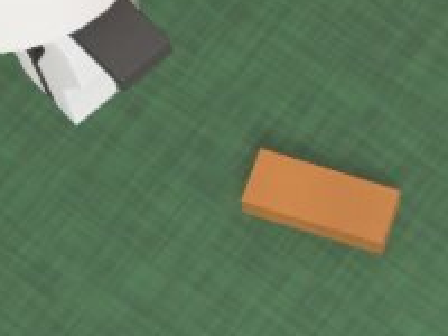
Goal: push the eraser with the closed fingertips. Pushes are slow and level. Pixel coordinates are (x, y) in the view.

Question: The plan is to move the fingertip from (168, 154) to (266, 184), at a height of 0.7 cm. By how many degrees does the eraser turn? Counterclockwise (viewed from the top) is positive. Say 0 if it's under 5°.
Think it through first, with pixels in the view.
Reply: In the view, it goes mostly right.
The center of mass is at (321, 201).
The push's line passes through the center of mass.
Pushing right, through the center of mass, slides it with almost no turn.
Answer: 0
